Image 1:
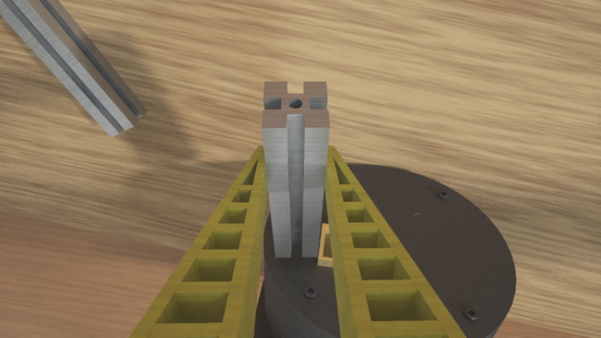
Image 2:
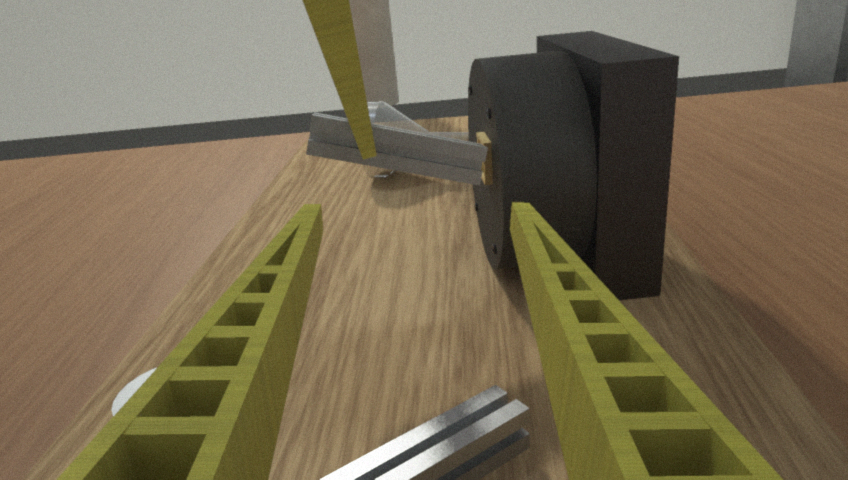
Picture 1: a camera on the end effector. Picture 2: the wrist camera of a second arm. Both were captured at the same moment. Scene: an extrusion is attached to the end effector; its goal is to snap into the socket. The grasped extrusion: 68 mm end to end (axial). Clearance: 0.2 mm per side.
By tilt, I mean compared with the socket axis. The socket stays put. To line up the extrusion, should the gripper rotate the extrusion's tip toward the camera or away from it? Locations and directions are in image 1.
Rotate the tip 17° toward the camera.

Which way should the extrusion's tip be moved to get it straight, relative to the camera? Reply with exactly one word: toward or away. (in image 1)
toward

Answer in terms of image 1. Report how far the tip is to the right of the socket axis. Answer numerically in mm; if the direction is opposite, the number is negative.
-18

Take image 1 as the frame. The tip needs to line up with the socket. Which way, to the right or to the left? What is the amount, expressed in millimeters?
Right, 18 mm

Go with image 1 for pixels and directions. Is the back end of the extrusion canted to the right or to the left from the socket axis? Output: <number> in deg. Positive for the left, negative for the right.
0

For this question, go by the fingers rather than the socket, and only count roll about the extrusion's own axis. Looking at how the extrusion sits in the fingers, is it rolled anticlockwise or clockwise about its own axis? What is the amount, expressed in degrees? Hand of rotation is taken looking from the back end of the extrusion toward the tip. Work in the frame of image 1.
0°

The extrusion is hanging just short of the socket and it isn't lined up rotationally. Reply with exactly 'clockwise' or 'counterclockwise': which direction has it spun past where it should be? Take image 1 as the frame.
counterclockwise

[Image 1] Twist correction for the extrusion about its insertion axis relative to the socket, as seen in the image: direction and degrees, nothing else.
clockwise 8°

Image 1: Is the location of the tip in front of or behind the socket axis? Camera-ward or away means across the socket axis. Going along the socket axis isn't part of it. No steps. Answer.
In front
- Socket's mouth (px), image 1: [344, 243]
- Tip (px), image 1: [296, 238]
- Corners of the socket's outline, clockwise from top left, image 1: [326, 226], [365, 231], [365, 262], [322, 256]
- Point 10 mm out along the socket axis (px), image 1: [347, 224]
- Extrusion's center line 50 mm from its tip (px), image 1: [295, 153]
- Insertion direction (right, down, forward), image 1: [-0.04, 0.79, 0.61]
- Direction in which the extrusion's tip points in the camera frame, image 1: [-0.01, 0.59, 0.81]
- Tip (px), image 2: [480, 164]
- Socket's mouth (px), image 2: [480, 158]
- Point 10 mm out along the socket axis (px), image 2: [457, 160]
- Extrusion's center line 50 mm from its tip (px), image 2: [357, 141]
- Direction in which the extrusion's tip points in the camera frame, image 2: [0.98, 0.16, 0.15]
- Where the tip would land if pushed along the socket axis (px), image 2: [487, 163]
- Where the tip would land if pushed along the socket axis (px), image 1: [296, 243]

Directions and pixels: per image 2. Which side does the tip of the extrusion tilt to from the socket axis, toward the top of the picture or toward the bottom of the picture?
Down

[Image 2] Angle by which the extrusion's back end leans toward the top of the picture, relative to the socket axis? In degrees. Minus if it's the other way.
16

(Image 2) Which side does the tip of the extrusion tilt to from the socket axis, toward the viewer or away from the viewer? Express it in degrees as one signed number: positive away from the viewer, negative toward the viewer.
5

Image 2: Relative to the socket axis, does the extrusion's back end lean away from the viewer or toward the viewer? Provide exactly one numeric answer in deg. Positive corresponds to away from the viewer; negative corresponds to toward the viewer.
-5
